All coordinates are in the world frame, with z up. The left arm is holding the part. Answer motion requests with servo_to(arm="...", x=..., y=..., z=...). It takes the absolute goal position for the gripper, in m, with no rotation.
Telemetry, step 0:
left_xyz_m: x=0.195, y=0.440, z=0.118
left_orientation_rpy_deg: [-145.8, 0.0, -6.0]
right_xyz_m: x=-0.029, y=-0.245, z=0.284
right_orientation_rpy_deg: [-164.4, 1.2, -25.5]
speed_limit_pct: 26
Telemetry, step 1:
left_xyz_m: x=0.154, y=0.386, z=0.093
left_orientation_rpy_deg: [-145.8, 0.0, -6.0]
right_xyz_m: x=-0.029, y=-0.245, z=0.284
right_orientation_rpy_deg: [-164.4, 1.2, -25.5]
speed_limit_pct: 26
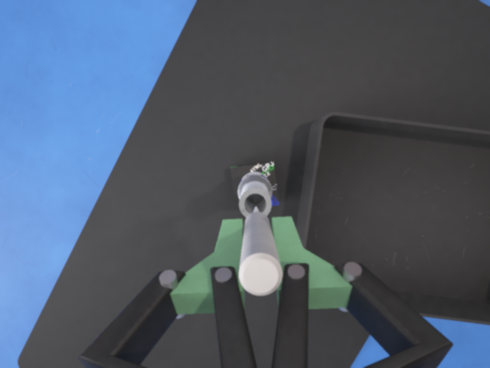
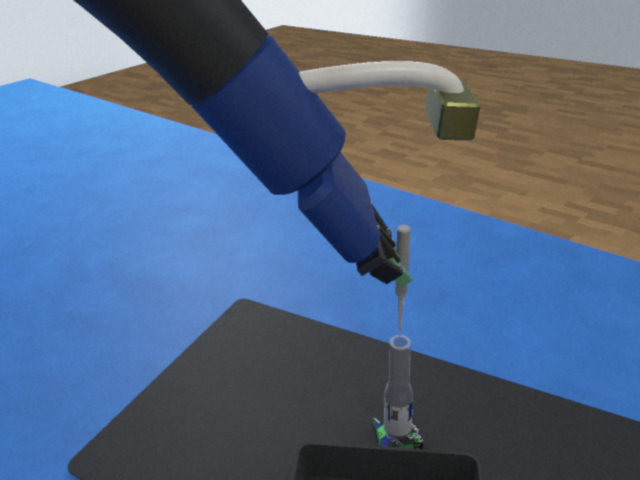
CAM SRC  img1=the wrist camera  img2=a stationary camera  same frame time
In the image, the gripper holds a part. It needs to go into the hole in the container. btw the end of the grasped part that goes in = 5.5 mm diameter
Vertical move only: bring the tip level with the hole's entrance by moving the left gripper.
servo_to(arm="left", x=0.154, y=0.386, z=0.086)
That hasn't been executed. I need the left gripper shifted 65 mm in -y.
servo_to(arm="left", x=0.154, y=0.321, z=0.093)
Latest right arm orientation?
[-164.4, 1.2, -25.5]
